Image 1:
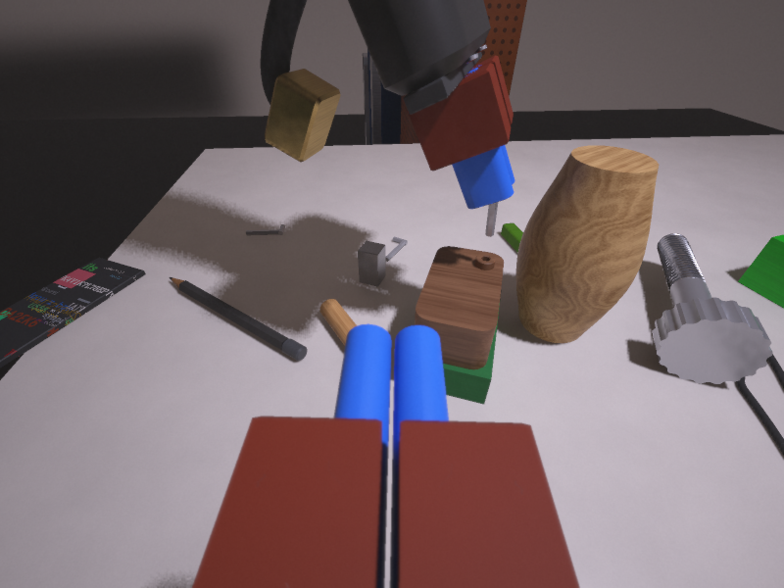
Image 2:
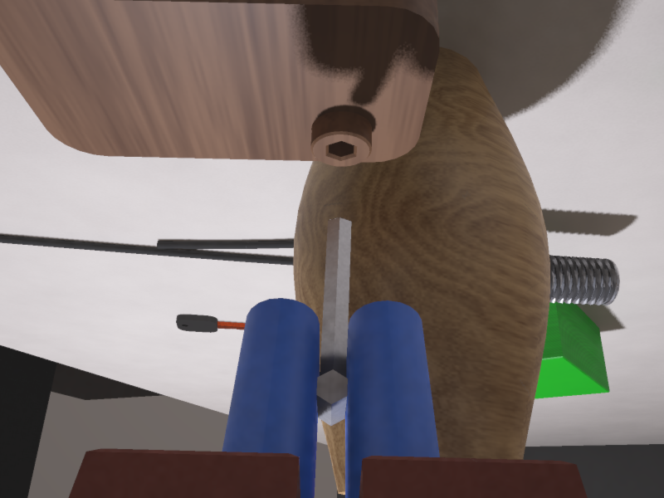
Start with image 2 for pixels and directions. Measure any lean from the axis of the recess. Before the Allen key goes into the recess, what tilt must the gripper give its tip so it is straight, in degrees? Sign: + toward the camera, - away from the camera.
+4°
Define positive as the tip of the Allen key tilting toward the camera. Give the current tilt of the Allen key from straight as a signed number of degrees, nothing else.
-4
